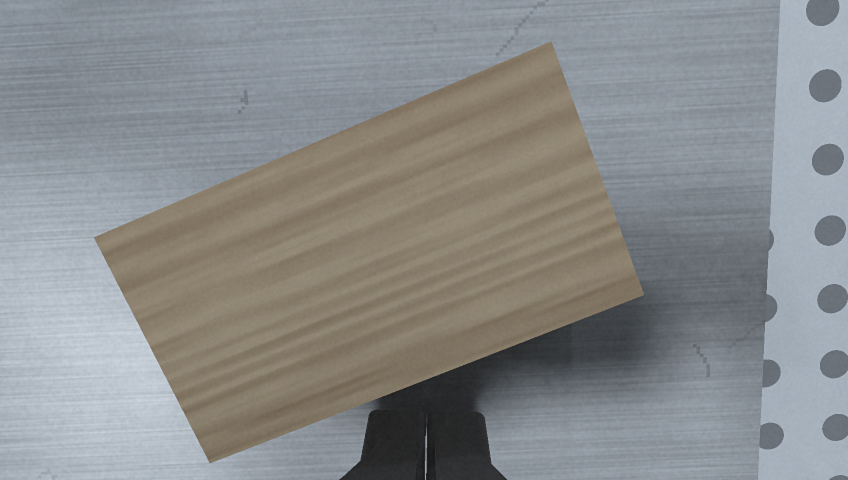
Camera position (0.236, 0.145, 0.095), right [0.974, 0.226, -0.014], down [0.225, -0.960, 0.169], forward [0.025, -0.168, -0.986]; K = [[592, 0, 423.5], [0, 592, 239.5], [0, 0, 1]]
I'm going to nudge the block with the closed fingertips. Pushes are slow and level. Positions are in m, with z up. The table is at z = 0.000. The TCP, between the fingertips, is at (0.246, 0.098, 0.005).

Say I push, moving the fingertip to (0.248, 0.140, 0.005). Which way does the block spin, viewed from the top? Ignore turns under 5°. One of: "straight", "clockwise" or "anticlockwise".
anticlockwise
